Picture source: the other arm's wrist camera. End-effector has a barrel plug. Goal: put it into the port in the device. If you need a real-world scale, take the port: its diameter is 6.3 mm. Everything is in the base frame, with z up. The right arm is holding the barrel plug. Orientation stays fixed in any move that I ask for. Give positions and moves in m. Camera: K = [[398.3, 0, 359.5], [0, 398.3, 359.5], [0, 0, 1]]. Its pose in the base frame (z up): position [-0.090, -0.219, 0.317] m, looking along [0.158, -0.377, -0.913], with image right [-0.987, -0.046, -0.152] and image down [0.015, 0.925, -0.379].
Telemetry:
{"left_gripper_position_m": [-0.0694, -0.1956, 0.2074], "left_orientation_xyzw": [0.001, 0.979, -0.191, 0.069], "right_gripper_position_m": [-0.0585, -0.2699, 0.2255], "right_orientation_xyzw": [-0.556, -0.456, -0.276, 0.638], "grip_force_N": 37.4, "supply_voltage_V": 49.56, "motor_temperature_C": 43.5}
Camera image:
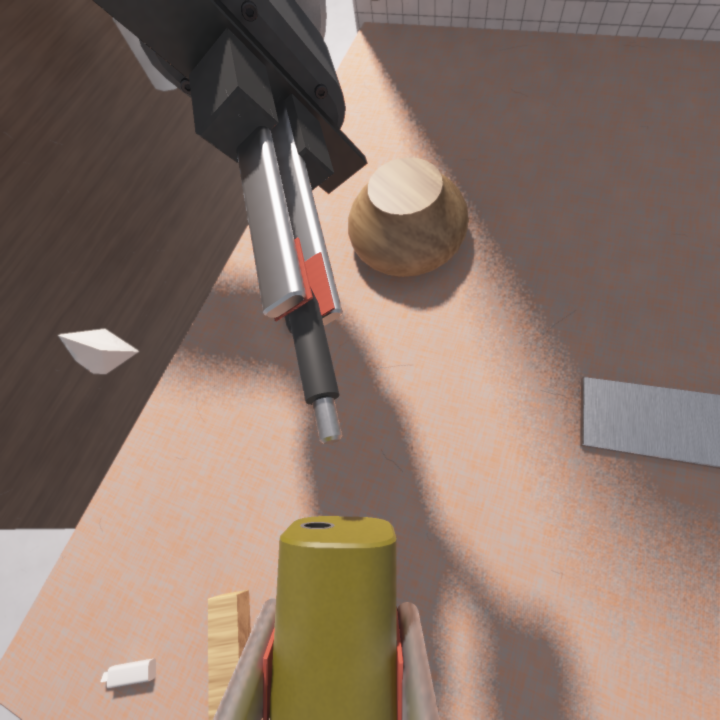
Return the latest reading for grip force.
37.4 N

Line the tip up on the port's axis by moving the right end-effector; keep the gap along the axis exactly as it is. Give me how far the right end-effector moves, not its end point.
[0.0031, -0.0003, -0.0014]
